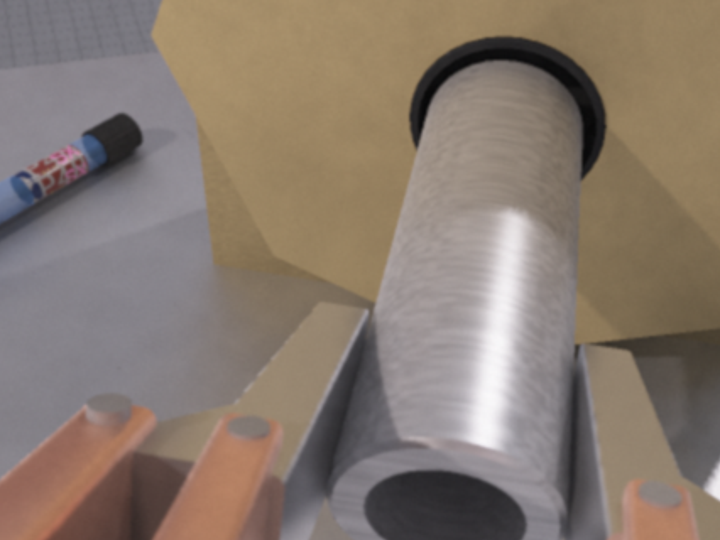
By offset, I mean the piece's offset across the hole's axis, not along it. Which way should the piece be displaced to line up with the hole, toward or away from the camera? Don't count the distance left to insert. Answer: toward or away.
away
